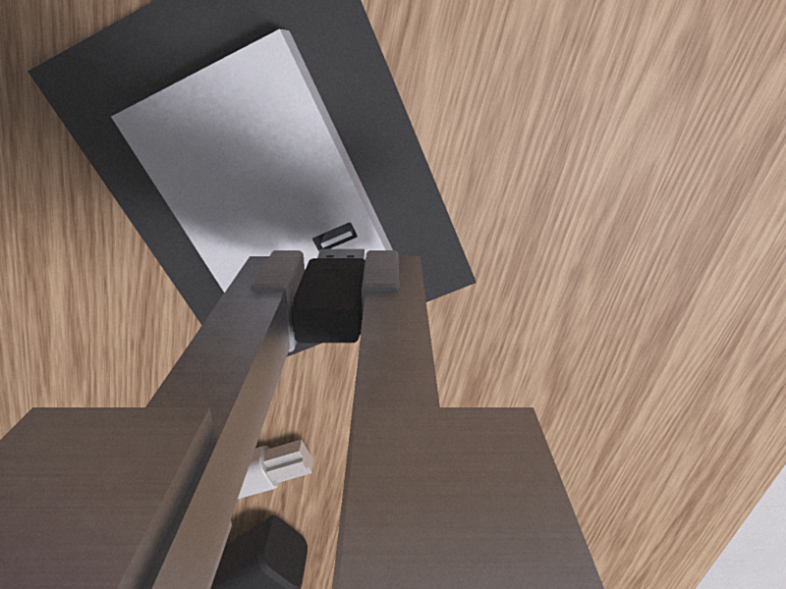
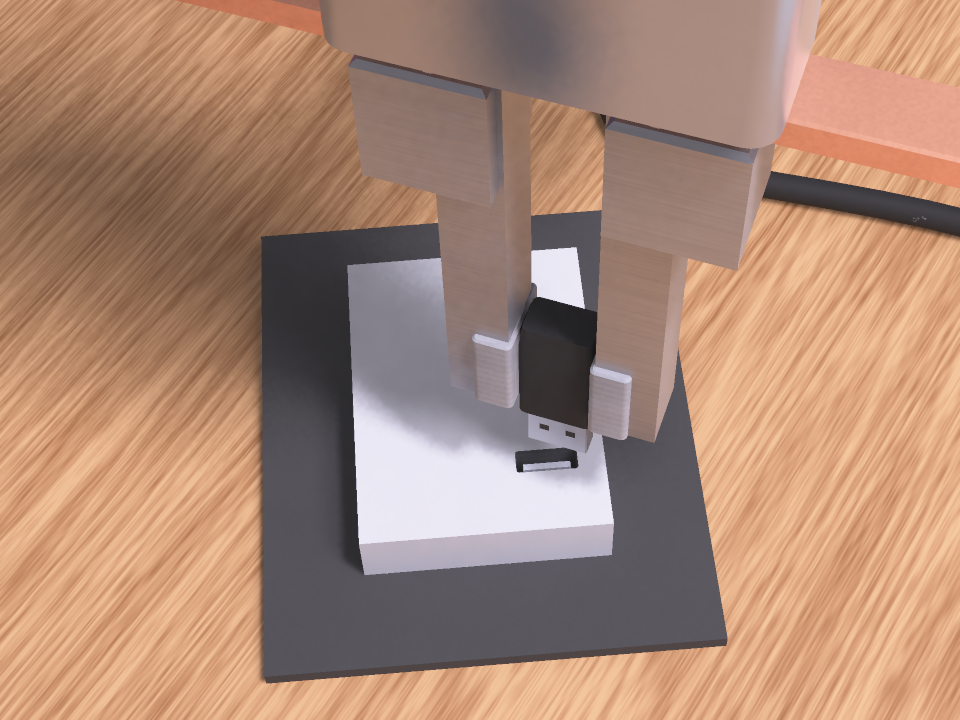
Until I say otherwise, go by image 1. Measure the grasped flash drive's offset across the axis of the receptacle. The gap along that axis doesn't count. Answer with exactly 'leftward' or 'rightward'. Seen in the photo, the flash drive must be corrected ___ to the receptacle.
leftward

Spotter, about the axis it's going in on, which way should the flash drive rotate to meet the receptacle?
Counterclockwise

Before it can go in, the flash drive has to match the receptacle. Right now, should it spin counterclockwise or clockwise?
counterclockwise
